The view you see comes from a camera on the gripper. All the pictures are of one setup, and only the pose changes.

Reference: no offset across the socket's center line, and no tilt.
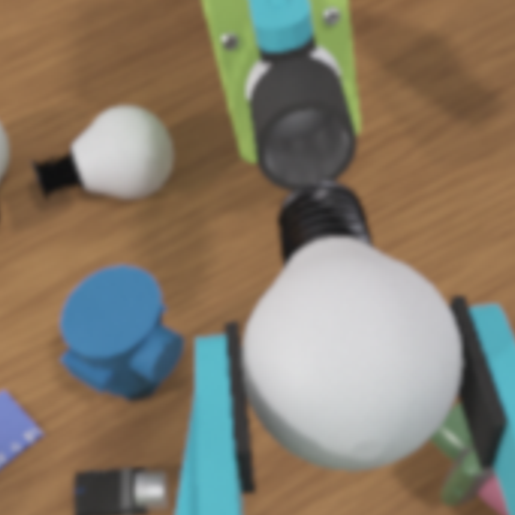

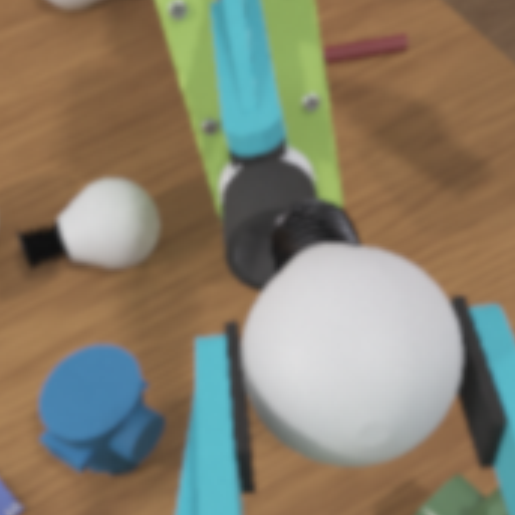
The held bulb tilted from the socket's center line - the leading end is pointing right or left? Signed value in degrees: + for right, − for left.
-3
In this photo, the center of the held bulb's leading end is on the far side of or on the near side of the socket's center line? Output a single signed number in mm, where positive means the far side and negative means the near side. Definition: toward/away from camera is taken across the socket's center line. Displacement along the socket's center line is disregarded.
-5.7
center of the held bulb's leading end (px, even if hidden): [311, 235]
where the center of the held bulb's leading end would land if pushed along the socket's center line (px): [308, 223]
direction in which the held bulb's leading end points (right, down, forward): [-0.10, -0.70, 0.71]

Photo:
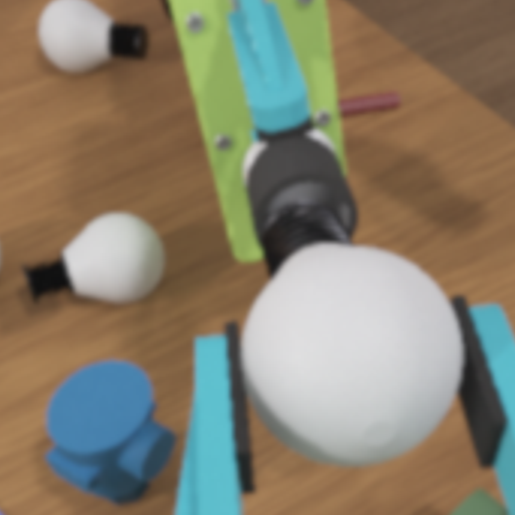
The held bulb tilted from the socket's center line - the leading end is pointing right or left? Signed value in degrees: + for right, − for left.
-3
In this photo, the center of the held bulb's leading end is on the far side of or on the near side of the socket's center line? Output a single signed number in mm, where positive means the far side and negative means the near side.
-1.3
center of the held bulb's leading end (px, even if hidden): [301, 236]
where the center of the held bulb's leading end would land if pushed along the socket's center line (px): [296, 220]
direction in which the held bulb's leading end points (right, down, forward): [-0.15, -0.69, 0.71]

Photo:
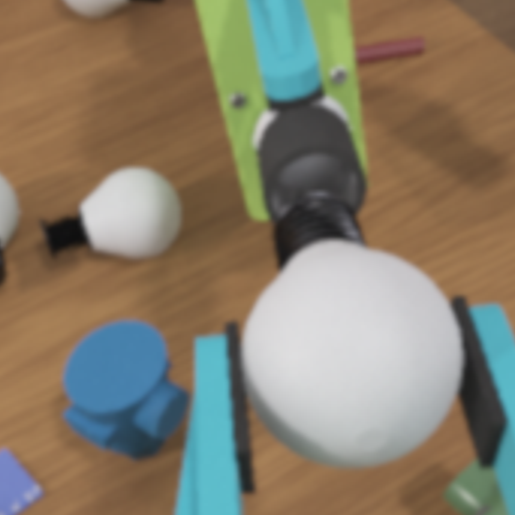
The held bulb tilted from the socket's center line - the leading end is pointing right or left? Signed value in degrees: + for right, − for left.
-2
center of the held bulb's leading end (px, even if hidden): [313, 227]
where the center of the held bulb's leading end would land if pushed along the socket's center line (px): [307, 195]
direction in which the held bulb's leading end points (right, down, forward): [-0.09, -0.74, 0.67]

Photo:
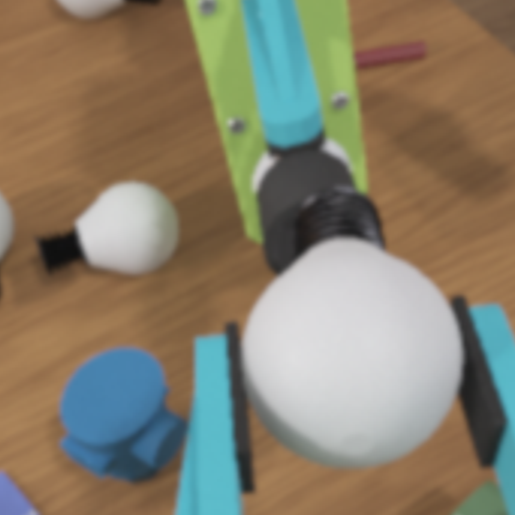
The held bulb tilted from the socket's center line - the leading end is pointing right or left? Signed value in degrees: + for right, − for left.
+5
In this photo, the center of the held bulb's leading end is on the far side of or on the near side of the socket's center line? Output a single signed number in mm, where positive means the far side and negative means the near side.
-4.7
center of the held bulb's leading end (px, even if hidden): [337, 221]
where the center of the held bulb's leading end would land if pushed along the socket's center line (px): [336, 219]
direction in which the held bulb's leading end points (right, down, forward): [0.03, -0.76, 0.65]

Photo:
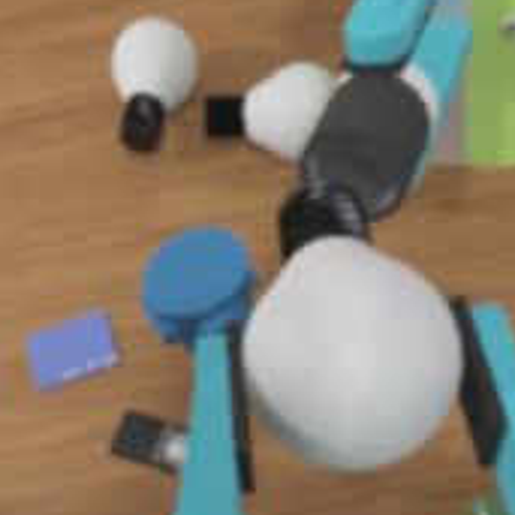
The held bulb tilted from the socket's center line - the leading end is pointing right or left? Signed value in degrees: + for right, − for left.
-23
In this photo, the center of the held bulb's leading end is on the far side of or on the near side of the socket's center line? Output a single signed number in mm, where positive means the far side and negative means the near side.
+6.2
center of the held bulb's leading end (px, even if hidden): [319, 215]
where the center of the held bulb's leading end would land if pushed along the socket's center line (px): [329, 195]
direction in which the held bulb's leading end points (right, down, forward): [-0.07, -0.80, 0.60]

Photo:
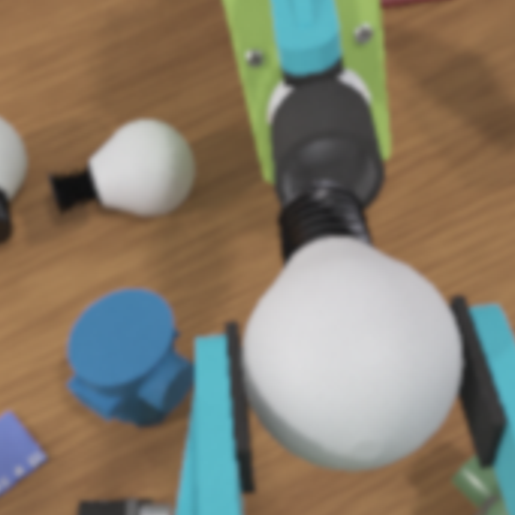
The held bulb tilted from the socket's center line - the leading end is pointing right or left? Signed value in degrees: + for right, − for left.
-2
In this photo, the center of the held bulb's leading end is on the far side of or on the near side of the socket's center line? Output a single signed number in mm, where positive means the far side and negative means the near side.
+3.4
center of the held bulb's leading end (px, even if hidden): [319, 215]
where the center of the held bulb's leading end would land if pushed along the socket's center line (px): [317, 197]
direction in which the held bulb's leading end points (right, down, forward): [-0.07, -0.80, 0.60]

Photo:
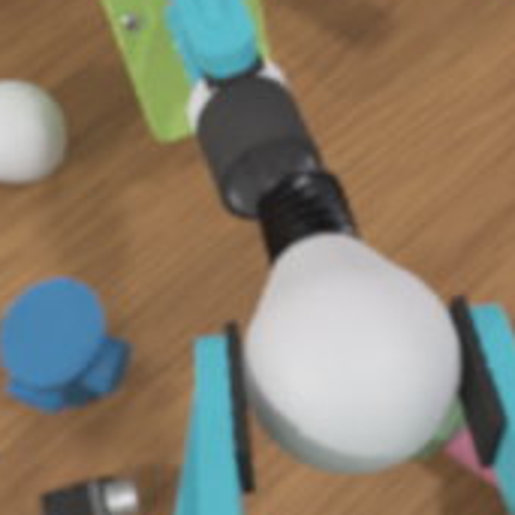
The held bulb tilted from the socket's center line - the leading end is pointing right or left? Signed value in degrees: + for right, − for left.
+6
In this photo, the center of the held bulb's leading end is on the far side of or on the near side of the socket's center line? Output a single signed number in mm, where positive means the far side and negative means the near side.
-3.7
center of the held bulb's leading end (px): [298, 197]
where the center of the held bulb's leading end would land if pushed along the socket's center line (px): [282, 161]
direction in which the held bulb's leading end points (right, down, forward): [-0.19, -0.87, 0.46]
